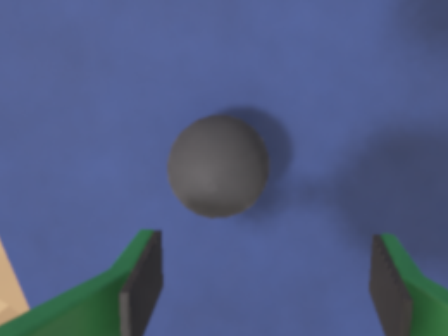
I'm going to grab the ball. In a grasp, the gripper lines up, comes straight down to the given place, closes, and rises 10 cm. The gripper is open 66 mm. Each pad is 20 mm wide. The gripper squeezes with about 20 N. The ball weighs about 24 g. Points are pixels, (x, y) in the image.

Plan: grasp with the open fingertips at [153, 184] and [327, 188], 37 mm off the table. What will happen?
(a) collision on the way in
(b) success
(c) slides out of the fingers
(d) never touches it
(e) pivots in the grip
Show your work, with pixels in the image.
Way in: clear.
The fingers overlap it by 5 mm from their tips.
They meet a corner or a slope.
That's too steep for friction to hold.
Answer: c
